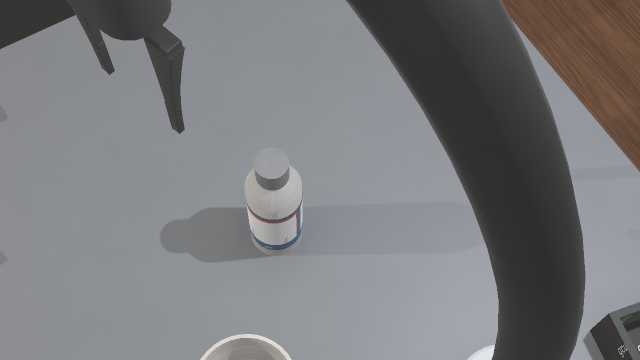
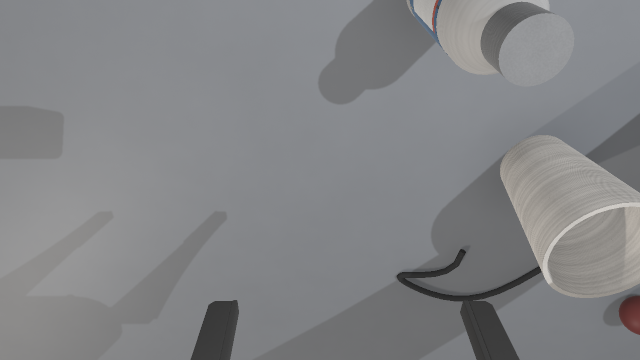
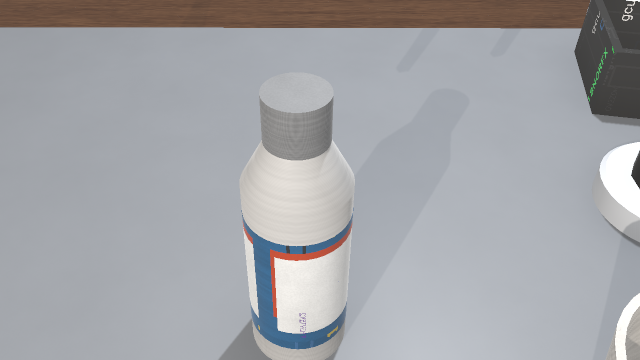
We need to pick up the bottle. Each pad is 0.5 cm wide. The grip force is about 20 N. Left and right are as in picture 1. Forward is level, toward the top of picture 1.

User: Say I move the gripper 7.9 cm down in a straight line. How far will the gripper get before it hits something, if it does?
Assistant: All the way
